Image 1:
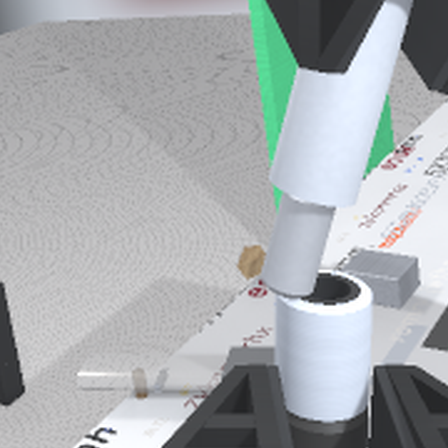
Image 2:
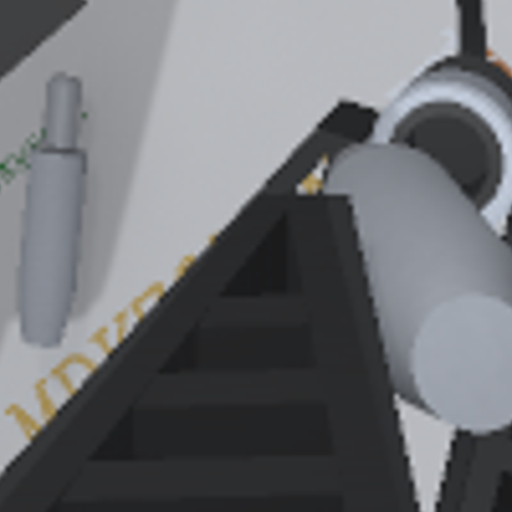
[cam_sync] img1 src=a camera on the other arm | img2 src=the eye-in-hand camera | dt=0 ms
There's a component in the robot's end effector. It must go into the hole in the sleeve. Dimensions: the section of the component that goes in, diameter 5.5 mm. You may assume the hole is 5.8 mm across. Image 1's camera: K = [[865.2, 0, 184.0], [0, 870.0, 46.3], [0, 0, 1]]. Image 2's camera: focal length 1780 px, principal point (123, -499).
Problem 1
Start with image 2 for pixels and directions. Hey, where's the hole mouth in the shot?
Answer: (445, 160)
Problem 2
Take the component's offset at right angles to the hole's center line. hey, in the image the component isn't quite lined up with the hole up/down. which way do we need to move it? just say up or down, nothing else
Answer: up
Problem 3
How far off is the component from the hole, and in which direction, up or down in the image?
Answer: 1.4 mm down
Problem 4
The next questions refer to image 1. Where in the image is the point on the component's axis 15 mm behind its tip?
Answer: (322, 150)
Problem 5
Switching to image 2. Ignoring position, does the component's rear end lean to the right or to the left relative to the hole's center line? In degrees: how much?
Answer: Right, 13 deg
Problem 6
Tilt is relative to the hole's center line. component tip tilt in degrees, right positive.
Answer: -13
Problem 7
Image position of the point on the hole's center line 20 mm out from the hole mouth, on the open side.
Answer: (424, 200)
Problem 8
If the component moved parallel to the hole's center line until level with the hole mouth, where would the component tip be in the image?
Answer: (368, 180)
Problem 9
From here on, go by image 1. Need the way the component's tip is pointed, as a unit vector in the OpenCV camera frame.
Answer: [-0.23, 0.96, 0.17]
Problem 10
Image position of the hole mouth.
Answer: (323, 288)
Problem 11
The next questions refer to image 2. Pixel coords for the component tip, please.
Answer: (367, 182)
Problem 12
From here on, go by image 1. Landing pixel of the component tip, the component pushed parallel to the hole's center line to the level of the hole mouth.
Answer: (284, 300)
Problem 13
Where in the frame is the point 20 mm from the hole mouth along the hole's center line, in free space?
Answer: (328, 102)
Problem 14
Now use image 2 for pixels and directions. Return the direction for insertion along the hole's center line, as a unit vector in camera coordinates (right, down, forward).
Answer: [0.23, 0.24, 0.94]
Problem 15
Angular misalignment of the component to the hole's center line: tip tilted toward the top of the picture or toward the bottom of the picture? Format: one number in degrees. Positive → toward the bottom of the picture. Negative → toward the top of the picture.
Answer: -4
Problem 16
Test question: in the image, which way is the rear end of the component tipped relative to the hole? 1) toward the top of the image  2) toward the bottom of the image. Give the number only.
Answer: 2
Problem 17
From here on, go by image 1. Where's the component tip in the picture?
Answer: (284, 289)
